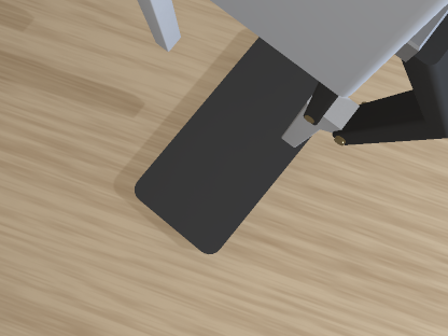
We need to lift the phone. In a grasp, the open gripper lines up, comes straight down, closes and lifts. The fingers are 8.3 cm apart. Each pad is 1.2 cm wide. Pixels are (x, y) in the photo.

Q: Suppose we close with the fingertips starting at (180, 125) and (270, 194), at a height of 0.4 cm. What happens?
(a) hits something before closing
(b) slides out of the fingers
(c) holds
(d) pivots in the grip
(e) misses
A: c
